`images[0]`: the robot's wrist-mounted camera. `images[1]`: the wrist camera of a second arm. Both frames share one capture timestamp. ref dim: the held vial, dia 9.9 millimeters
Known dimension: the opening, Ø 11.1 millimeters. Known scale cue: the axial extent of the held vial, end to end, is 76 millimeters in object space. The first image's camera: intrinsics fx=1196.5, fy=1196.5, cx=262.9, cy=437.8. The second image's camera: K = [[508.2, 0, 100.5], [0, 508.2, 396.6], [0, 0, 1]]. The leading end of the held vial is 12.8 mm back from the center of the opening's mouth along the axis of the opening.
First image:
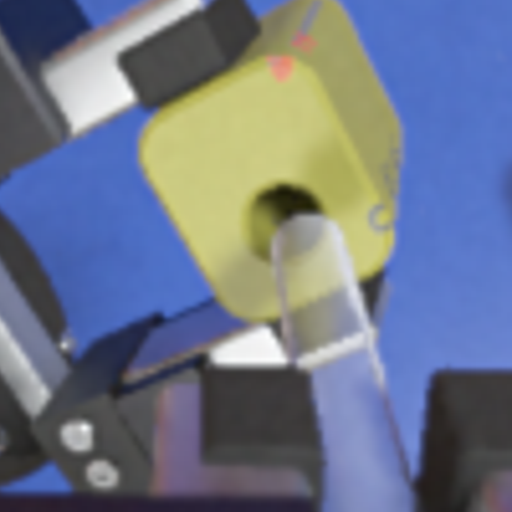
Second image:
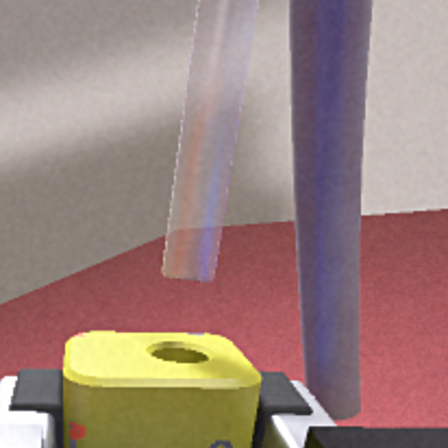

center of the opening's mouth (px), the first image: [284, 224]
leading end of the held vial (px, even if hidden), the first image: [308, 247]
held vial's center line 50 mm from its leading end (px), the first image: [345, 426]
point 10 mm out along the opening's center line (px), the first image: [276, 248]
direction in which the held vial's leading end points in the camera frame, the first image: [-0.04, -0.49, 0.87]
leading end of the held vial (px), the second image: [187, 279]
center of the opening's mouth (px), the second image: [180, 351]
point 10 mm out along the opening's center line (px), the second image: [184, 299]
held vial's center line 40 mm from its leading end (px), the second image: [222, 38]
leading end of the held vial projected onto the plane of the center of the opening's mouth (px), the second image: [181, 344]
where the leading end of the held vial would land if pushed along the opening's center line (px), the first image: [316, 216]

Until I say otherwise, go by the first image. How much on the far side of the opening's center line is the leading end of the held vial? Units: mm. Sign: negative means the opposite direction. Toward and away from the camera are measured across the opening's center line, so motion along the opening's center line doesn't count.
-2.5

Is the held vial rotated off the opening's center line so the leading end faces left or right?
left
